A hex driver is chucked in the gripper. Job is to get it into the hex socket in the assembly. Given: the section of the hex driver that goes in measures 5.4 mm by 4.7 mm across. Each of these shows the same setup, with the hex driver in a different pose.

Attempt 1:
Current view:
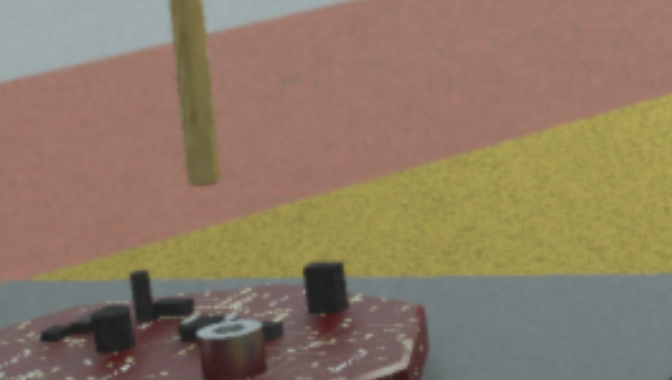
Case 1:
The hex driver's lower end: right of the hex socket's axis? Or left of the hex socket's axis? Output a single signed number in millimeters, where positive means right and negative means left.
-1
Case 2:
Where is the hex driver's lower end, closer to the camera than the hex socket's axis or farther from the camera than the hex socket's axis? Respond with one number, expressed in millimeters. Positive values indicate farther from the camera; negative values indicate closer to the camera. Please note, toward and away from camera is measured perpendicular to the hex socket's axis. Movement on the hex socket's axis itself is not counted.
-1
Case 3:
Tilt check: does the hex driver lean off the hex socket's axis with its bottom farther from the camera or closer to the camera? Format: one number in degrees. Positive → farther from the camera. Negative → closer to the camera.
1
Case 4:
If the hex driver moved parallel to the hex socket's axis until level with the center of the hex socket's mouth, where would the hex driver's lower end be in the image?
(224, 331)
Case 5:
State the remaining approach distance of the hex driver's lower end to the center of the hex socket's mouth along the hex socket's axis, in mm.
25 mm

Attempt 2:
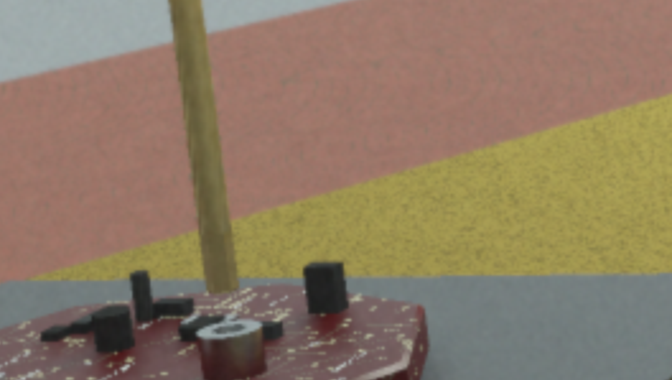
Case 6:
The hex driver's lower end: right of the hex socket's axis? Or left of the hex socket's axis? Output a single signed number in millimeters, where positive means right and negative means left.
0
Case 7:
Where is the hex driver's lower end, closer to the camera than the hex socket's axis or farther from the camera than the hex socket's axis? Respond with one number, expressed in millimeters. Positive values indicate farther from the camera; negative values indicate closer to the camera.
0
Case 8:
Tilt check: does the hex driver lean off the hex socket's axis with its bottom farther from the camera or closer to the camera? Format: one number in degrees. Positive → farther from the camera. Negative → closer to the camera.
0
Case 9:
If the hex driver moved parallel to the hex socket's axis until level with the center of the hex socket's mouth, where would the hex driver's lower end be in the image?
(228, 329)
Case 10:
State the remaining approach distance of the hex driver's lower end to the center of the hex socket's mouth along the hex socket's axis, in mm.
6 mm

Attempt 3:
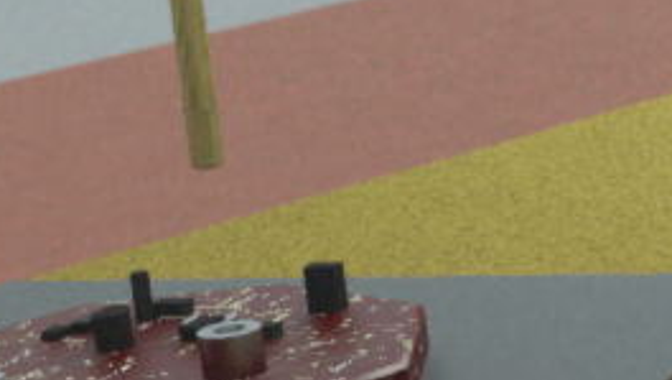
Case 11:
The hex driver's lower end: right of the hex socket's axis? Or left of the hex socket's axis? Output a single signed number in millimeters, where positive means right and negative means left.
0
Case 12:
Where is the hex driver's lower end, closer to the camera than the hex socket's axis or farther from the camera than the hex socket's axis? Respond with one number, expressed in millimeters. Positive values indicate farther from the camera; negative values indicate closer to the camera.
0
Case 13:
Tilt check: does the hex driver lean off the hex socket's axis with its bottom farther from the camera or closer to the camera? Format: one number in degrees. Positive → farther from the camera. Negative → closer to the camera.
0
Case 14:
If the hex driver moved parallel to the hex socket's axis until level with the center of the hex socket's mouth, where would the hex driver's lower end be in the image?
(229, 329)
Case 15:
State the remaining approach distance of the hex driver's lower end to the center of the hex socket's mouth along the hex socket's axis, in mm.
27 mm

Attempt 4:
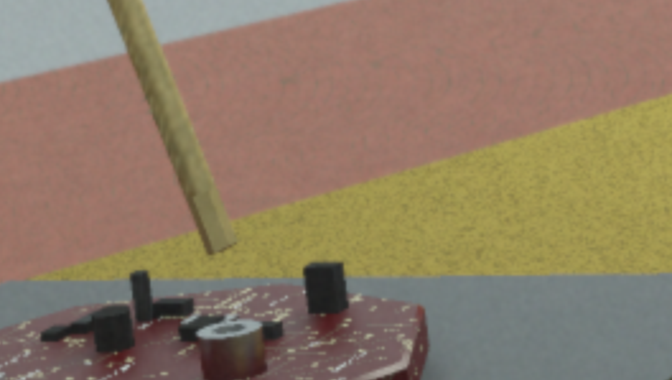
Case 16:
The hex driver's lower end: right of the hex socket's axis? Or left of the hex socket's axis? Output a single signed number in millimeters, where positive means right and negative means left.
1
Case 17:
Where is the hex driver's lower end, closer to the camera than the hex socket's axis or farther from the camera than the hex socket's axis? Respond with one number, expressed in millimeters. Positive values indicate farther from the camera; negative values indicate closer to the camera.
1
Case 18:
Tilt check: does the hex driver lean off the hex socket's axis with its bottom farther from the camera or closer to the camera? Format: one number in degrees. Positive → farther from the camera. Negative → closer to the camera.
-8
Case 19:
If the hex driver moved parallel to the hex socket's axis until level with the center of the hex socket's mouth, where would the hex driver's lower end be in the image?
(233, 326)
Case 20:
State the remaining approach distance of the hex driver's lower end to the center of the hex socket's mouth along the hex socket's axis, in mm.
13 mm

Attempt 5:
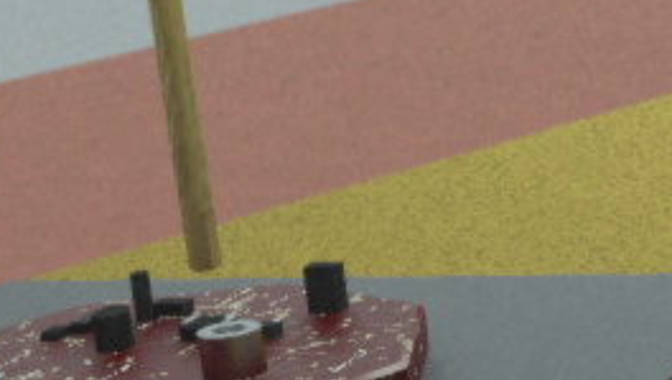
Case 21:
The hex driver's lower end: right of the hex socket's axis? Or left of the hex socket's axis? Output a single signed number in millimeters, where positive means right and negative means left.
-2
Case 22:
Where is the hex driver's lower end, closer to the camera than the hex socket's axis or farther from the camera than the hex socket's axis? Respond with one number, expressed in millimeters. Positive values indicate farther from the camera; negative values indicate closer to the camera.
1
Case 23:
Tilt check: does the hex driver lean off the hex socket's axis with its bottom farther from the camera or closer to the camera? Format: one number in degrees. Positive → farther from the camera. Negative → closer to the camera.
2
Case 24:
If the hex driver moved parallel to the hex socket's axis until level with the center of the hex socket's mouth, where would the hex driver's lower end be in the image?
(214, 329)
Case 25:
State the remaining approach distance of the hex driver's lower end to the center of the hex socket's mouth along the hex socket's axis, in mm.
10 mm

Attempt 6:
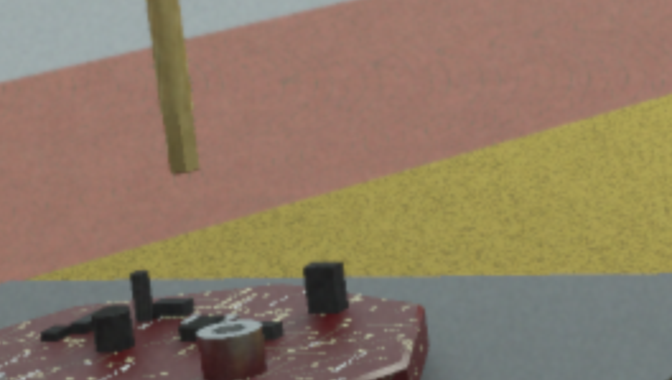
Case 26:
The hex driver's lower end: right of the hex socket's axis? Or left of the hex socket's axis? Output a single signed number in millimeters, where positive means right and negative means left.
-4
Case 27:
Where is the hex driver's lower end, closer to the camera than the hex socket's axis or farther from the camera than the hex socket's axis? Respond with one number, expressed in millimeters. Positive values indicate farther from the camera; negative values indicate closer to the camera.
-2
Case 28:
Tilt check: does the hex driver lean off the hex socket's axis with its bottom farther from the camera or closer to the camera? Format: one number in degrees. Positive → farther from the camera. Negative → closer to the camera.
0
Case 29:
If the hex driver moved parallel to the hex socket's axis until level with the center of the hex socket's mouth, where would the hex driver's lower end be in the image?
(206, 335)
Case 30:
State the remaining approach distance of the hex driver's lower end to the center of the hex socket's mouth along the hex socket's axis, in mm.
27 mm

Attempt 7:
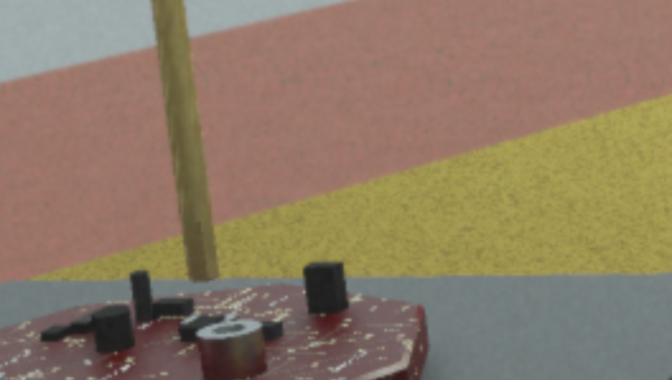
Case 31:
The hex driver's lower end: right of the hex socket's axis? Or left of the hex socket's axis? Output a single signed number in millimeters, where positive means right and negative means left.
-3
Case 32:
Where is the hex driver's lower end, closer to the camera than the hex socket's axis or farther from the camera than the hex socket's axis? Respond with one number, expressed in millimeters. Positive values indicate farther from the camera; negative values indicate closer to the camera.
2
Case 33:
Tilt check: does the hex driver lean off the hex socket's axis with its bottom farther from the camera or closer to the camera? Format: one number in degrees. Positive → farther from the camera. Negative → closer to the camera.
0
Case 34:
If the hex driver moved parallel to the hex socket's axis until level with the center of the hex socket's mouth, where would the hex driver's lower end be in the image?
(210, 329)
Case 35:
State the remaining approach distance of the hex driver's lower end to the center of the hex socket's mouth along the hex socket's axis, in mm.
8 mm

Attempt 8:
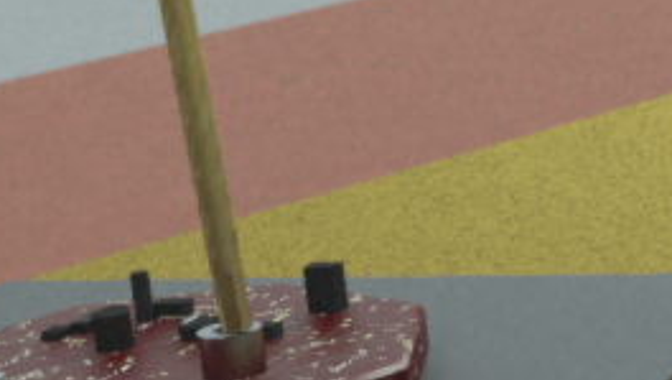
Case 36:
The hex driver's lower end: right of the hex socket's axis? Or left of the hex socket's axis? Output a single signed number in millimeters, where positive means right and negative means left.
1
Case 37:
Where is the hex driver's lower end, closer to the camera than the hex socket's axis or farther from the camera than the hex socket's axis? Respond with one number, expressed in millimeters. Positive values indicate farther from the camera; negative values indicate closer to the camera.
-2
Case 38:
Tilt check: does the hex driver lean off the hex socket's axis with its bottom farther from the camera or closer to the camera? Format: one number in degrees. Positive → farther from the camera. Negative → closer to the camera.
2
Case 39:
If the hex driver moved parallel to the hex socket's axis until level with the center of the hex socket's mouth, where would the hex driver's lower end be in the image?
(238, 330)
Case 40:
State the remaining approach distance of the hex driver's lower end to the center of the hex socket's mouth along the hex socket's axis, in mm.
0 mm
